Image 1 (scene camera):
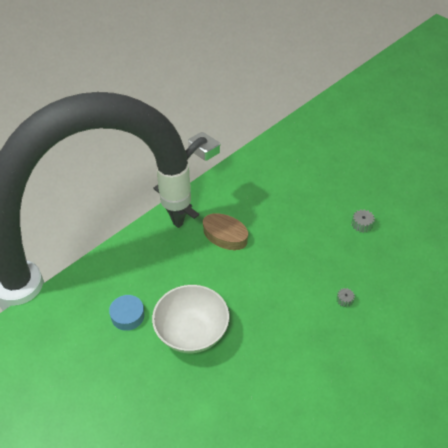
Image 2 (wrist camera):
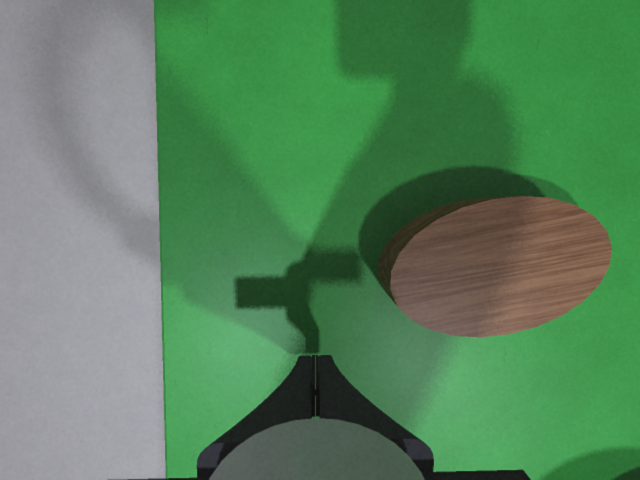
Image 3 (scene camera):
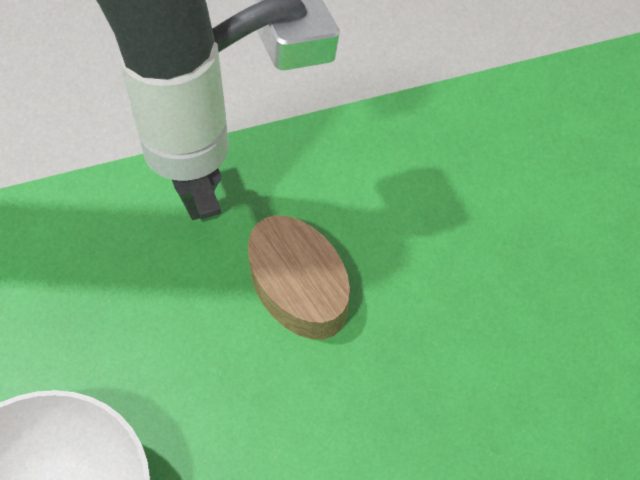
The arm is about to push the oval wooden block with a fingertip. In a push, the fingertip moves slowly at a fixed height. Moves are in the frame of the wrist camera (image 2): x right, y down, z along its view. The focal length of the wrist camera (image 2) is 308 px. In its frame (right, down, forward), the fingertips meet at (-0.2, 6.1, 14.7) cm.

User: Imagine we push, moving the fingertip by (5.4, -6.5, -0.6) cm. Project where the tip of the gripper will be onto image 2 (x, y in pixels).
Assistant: (433, 232)

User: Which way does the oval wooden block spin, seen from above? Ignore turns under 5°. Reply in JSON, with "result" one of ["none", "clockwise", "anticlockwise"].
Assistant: {"result": "clockwise"}
